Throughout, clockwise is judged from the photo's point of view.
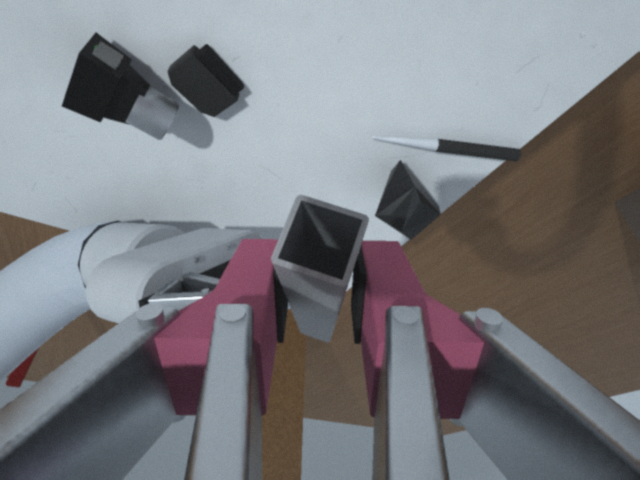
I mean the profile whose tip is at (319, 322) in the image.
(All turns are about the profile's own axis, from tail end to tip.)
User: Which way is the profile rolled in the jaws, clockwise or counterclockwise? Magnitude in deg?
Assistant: Clockwise, 18°
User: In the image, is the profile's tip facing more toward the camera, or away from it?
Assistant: Away
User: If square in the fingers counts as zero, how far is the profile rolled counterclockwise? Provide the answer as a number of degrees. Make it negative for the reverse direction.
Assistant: -18
